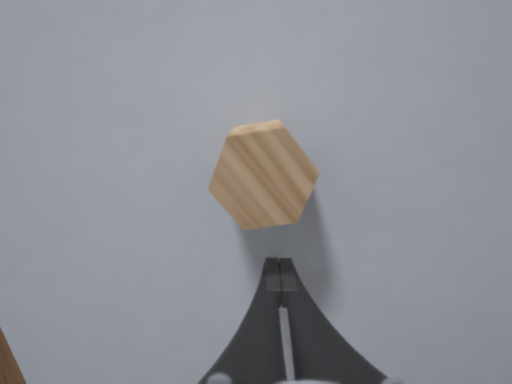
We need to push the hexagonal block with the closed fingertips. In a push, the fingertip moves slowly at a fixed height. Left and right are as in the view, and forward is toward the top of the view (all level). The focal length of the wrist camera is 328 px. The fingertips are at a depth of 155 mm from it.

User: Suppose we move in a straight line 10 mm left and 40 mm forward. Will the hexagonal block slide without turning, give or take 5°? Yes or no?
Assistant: No
